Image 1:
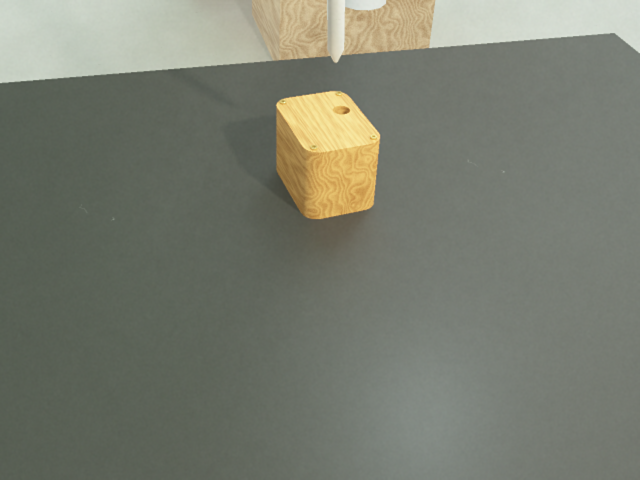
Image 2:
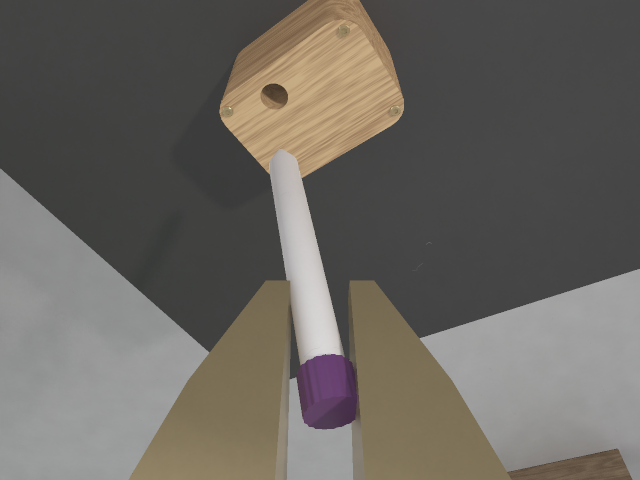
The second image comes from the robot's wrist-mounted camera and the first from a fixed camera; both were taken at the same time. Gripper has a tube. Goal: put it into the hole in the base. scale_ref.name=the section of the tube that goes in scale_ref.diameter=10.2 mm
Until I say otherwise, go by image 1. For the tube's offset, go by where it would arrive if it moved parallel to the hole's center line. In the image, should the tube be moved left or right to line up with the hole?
Right

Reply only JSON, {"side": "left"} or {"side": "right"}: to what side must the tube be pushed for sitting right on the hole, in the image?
{"side": "right"}

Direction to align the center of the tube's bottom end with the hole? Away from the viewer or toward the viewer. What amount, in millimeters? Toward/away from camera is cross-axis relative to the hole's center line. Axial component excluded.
3.5 mm away

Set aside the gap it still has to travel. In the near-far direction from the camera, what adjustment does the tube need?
Move it farther from the camera.

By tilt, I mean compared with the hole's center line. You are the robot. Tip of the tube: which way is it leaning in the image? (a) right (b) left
a

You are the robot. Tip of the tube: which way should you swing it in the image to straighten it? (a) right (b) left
b

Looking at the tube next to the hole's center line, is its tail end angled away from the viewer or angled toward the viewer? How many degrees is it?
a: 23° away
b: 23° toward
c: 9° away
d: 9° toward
d

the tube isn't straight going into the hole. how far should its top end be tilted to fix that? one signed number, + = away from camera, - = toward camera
+9°
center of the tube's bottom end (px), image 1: x=335, y=61
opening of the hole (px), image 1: x=341, y=110
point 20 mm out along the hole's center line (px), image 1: x=343, y=82
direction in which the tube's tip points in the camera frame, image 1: [0.00, 0.66, 0.75]
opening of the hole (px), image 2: x=274, y=96
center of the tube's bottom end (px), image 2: x=280, y=151
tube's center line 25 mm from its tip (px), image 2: x=288, y=191
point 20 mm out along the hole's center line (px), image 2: x=270, y=119
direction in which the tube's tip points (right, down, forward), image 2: [-0.16, -0.65, 0.74]
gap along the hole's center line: 35.7 mm
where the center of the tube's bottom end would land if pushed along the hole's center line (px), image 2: x=285, y=107
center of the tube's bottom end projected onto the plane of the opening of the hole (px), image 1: x=333, y=112

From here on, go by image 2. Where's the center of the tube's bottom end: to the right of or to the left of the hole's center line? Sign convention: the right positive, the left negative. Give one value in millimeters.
5.3
